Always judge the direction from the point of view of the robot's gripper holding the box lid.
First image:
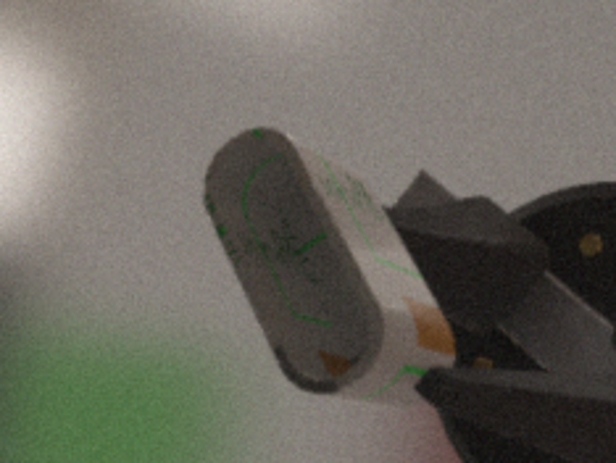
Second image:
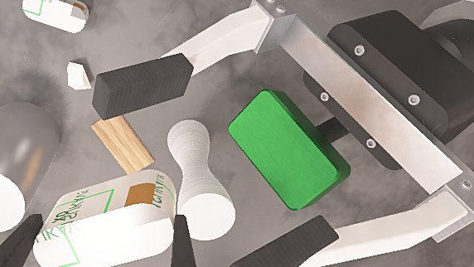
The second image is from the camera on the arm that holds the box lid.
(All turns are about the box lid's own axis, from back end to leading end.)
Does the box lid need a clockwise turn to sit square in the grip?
Yes

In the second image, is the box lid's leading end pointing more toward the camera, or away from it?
Away
